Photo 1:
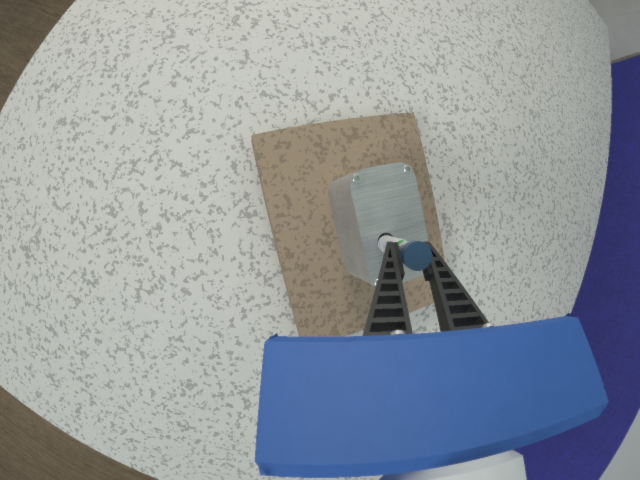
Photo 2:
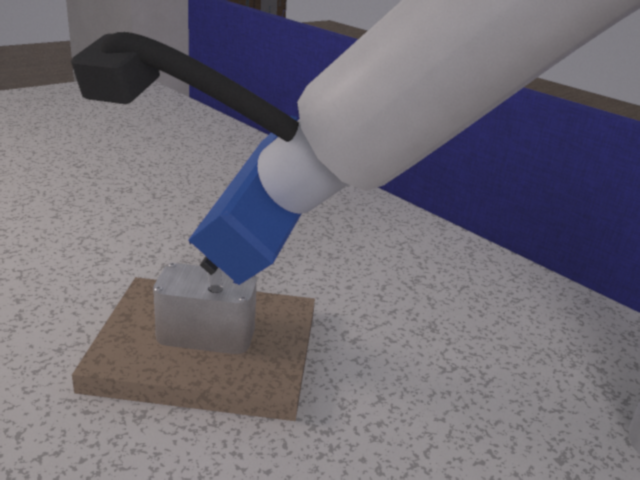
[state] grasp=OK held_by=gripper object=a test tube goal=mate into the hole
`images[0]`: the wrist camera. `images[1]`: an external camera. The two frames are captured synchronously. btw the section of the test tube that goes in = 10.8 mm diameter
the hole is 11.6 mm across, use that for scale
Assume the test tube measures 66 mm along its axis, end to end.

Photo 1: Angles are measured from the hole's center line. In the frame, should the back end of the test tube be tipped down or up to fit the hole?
up
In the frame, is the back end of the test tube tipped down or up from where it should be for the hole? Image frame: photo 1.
down
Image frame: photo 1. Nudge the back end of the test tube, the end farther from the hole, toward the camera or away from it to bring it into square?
Away from it
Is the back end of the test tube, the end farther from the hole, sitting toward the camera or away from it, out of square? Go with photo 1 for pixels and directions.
Toward the camera
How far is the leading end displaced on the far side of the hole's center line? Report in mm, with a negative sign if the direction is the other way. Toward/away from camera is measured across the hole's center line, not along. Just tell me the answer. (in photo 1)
-1
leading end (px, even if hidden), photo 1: [385, 243]
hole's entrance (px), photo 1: [386, 241]
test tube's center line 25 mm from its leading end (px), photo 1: [395, 247]
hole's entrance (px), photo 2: [215, 288]
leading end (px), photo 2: [216, 288]
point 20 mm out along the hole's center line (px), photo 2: [215, 267]
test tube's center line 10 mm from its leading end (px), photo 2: [215, 279]
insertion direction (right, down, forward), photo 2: [-0.08, 0.88, 0.48]
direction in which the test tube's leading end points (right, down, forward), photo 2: [-0.01, 0.74, 0.67]
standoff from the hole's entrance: 1 mm
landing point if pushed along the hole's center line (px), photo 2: [216, 289]
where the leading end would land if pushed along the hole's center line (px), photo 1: [385, 243]
